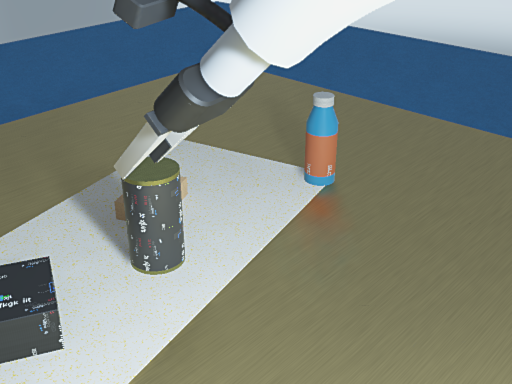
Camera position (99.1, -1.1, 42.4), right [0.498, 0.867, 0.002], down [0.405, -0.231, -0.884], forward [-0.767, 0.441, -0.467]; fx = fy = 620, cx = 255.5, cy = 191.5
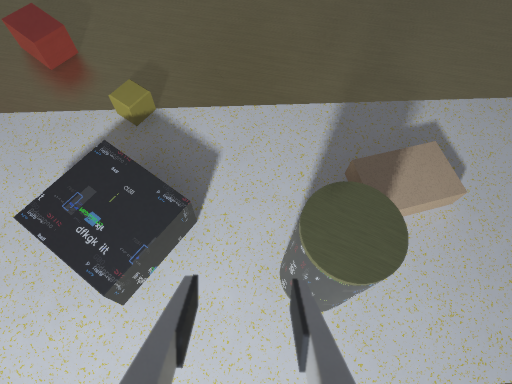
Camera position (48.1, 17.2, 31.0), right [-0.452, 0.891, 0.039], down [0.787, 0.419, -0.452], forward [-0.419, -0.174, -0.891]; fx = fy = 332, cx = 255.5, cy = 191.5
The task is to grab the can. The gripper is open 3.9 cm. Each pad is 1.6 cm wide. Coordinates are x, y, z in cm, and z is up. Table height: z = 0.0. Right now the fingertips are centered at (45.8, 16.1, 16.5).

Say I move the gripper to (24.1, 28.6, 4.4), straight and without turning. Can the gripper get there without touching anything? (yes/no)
no

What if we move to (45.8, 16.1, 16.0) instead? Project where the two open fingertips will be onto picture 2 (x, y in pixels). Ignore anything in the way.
(199, 292) and (289, 295)

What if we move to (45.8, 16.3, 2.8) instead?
(221, 324) and (270, 326)

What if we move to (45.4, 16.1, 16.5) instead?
(204, 281) and (295, 285)

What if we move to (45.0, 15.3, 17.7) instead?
(190, 258) and (286, 262)
